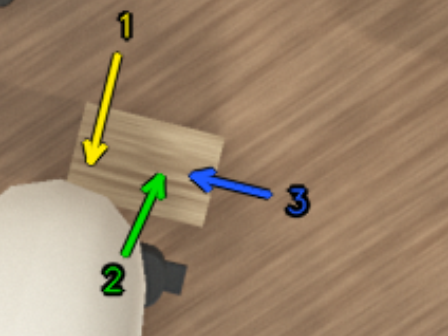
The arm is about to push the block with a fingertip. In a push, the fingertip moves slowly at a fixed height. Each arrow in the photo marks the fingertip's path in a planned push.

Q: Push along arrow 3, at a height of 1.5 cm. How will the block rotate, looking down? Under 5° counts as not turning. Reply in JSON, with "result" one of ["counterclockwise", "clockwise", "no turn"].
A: {"result": "no turn"}
